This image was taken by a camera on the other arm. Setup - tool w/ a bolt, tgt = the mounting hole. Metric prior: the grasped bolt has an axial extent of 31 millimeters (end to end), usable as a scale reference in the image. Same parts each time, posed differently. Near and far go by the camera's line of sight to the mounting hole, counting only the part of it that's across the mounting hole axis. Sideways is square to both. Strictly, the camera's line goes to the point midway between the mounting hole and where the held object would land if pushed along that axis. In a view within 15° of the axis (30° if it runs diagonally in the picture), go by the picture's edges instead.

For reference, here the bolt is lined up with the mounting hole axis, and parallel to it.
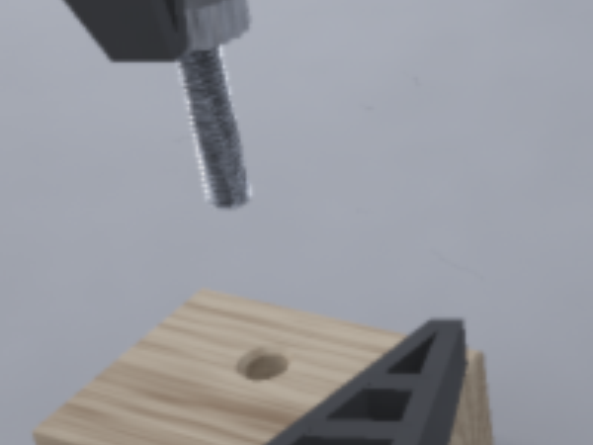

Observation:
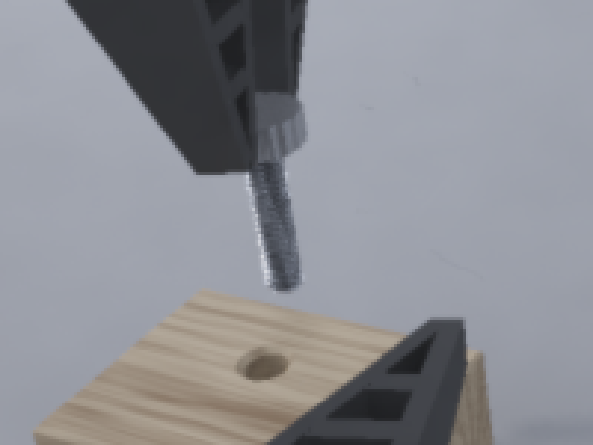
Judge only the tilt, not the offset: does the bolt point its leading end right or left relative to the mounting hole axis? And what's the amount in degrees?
1° left

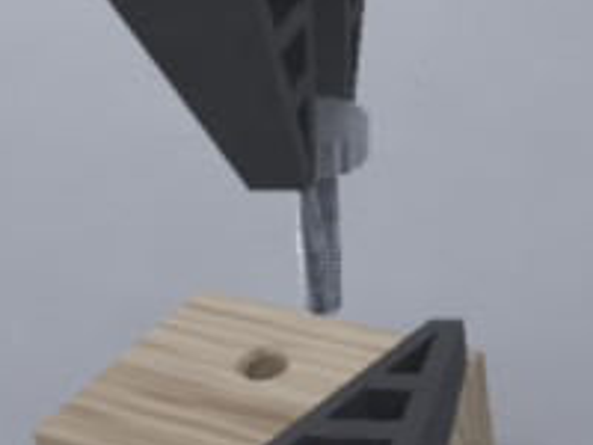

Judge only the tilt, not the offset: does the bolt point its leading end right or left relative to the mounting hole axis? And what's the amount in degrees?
6° left

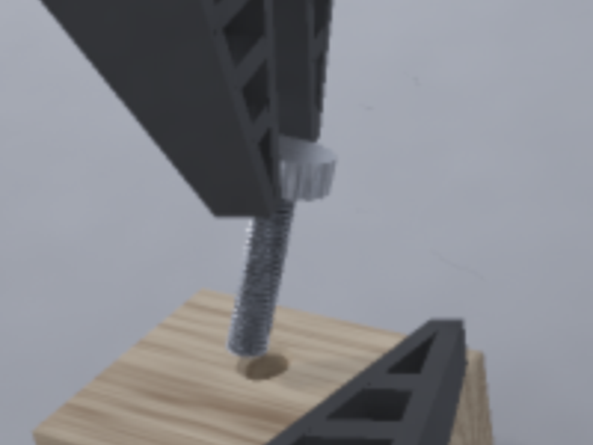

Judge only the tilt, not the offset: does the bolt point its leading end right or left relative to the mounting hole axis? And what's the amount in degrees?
21° left

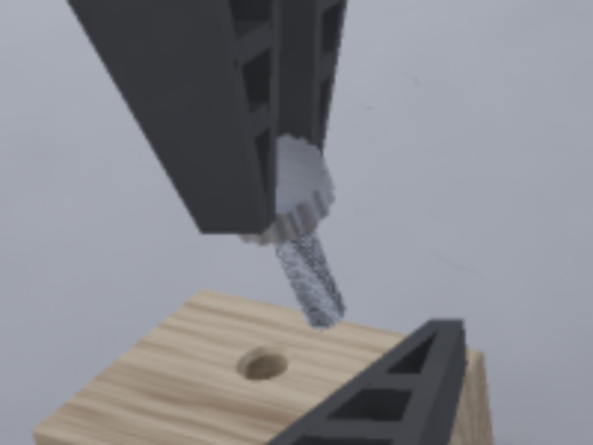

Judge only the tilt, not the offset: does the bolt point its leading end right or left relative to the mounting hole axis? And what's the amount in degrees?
8° right

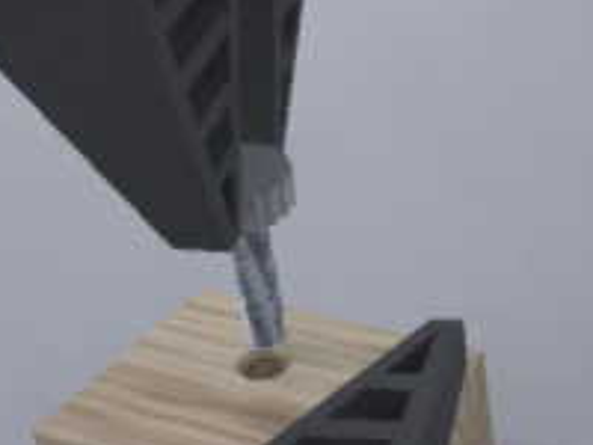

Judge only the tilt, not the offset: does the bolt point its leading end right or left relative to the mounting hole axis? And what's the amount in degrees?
1° left
